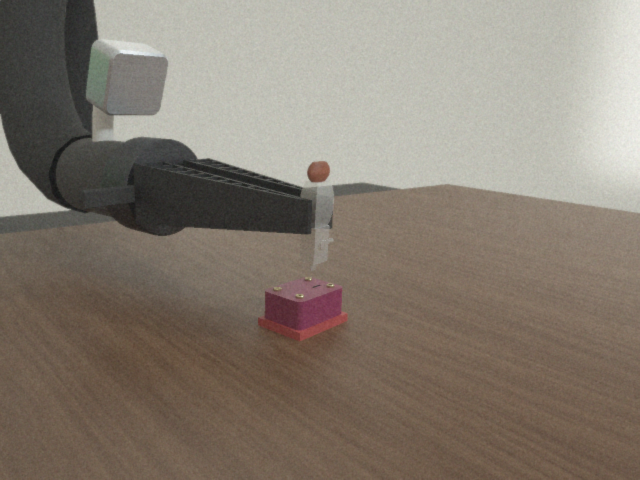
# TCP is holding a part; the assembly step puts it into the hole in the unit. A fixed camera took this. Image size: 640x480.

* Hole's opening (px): (316, 286)
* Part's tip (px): (312, 270)
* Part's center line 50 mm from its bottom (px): (318, 174)
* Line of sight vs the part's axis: 72°
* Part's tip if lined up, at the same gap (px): (317, 267)
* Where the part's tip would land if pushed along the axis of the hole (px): (312, 289)
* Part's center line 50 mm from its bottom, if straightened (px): (315, 173)

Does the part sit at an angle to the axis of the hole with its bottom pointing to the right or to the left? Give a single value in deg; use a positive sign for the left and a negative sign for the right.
+2

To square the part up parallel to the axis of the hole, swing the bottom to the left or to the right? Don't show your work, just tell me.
Right

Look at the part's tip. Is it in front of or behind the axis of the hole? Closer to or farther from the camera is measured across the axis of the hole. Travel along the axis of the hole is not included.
In front

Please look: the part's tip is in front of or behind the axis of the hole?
In front

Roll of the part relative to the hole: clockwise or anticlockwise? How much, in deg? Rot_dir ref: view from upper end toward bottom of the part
Can't tell exactly from this view: probably between 12° clockwise and 22° anticlockwise. I'd look again from closer, or from another side.
